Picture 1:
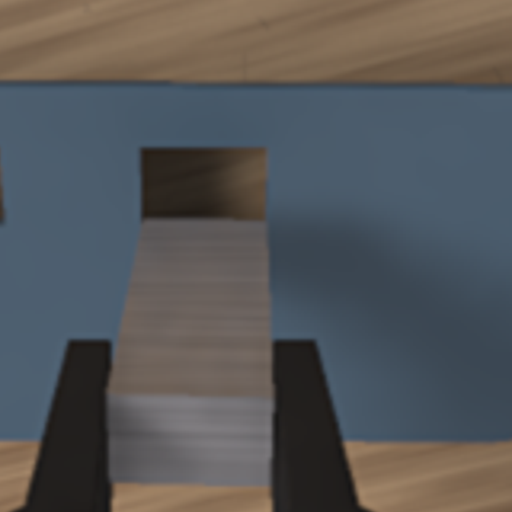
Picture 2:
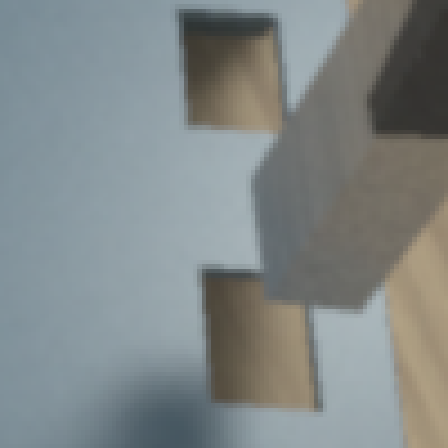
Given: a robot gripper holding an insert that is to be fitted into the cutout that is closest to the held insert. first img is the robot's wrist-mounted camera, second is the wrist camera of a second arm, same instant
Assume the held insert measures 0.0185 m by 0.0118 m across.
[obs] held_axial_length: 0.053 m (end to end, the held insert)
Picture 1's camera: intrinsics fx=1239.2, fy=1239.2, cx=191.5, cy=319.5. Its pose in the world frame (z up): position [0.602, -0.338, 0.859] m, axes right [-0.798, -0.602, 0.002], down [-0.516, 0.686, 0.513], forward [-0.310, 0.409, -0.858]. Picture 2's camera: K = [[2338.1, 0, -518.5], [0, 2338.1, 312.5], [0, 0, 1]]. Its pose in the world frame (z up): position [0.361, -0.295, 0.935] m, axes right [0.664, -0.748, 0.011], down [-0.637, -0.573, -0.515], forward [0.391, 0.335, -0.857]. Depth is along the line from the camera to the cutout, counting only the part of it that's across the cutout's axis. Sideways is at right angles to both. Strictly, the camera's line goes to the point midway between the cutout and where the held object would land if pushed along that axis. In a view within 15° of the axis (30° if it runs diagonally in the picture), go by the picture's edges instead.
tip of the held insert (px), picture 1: (204, 255)
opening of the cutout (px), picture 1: (203, 187)
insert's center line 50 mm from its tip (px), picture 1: (190, 428)
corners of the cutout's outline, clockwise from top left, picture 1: (139, 146), (268, 147), (265, 226), (140, 226)
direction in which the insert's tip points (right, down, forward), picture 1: [0.04, -0.44, 0.90]
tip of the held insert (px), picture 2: (304, 245)
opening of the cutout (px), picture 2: (259, 337)
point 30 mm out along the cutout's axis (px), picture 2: (333, 211)
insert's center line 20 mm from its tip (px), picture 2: (371, 147)
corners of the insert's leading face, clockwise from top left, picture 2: (249, 179), (342, 190), (361, 312), (265, 301)
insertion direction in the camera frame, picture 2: [-0.01, 0.51, 0.86]
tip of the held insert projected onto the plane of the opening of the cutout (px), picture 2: (251, 336)
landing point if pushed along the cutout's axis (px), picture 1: (203, 193)

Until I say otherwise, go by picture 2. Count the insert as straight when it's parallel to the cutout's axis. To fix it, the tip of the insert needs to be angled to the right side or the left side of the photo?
It needs to be angled to the right side.

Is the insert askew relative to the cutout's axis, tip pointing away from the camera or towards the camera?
towards

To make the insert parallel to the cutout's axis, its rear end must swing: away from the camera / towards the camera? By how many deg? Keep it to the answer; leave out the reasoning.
towards, 4 degrees

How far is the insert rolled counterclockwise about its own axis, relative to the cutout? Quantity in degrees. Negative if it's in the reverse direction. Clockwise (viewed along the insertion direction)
0
